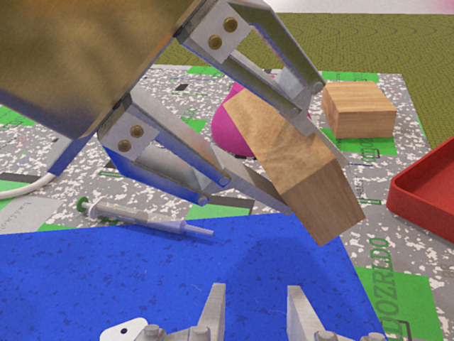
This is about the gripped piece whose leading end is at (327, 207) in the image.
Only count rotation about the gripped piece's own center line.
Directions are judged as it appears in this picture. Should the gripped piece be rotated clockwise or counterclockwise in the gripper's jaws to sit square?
counterclockwise
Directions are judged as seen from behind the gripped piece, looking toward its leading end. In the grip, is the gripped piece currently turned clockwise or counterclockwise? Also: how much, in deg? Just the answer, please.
14° counterclockwise
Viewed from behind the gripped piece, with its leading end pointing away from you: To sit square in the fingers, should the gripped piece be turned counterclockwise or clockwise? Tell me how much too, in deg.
14° clockwise
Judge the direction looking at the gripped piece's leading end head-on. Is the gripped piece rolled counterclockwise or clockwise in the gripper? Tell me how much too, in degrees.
14° clockwise
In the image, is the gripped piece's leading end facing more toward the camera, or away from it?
toward
